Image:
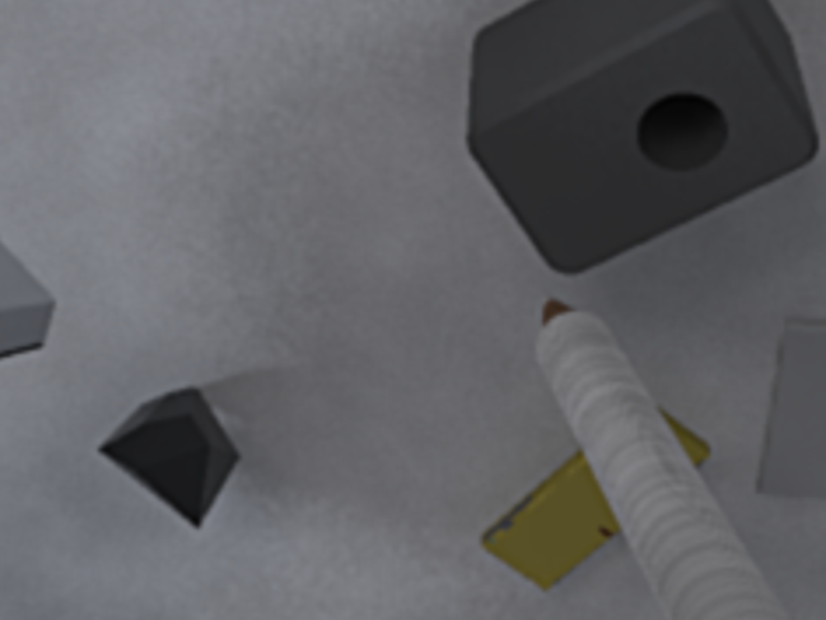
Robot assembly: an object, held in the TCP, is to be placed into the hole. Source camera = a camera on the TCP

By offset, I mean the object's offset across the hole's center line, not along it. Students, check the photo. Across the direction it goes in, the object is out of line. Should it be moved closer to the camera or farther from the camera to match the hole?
Closer
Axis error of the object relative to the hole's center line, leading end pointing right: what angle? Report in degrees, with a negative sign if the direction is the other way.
-11.4
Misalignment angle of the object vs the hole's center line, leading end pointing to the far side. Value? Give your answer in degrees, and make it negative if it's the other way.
11.3
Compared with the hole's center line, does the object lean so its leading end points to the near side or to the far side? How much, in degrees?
Far side, 11.3 deg
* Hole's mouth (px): [681, 132]
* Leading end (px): [546, 298]
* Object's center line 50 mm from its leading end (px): [631, 449]
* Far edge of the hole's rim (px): [683, 171]
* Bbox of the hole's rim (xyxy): [636, 93, 727, 171]
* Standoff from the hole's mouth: 8.6 mm
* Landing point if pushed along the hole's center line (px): [546, 266]
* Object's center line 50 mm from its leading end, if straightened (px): [549, 529]
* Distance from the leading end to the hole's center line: 27.8 mm
